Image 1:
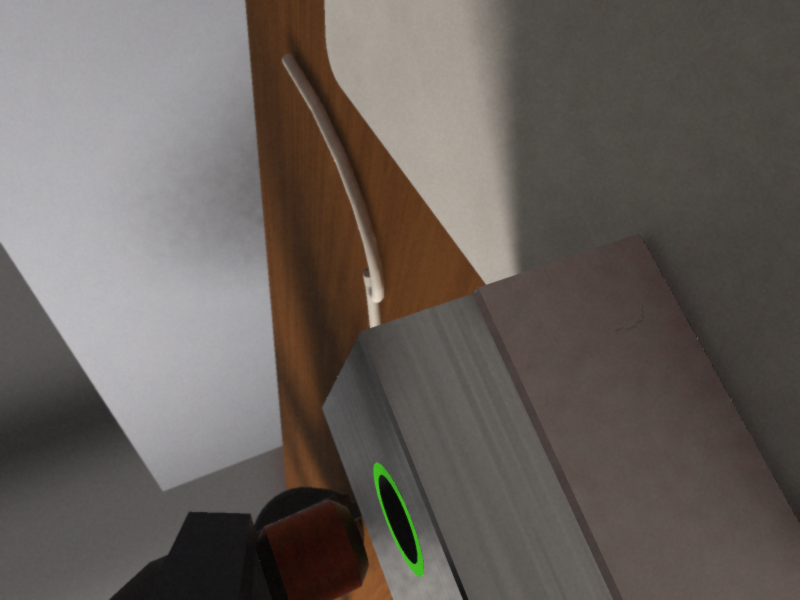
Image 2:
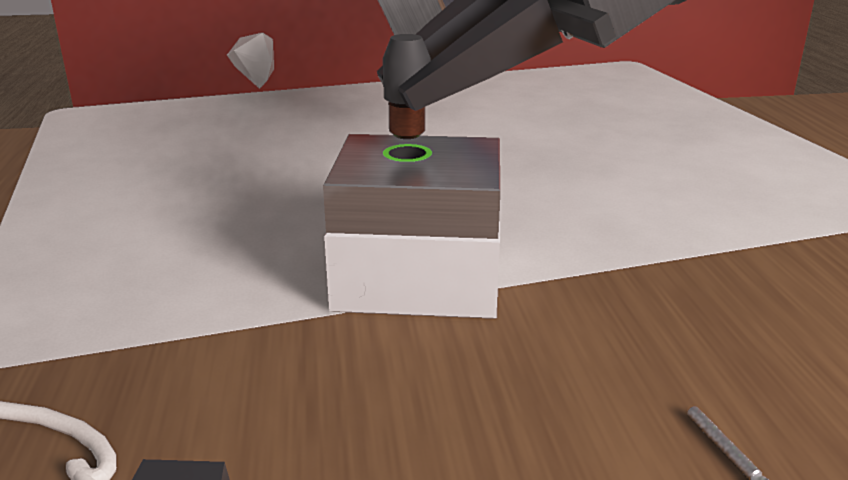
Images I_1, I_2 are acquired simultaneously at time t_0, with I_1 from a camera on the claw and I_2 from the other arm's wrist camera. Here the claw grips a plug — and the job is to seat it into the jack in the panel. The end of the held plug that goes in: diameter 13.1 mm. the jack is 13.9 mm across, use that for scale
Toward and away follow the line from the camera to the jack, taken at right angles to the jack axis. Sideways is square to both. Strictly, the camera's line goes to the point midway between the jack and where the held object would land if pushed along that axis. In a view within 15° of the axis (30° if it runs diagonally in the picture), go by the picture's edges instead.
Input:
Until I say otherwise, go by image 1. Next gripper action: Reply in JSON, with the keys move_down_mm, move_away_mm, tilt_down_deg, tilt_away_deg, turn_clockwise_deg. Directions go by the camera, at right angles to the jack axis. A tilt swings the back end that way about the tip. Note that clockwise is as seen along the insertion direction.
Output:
{"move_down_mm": 0.0, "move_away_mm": 0.0, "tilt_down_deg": 0, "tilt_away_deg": 0, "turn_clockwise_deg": 0}
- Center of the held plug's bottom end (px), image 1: (356, 536)
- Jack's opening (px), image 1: (397, 518)
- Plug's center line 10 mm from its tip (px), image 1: (292, 565)
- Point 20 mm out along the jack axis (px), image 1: (270, 575)
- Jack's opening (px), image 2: (407, 152)
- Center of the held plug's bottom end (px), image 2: (407, 135)
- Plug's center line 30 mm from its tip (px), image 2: (406, 51)
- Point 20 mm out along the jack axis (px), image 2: (406, 98)
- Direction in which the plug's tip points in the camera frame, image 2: [0.00, 0.89, 0.46]
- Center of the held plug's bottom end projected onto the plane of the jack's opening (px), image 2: (407, 152)
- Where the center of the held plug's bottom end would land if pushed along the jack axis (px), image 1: (397, 518)
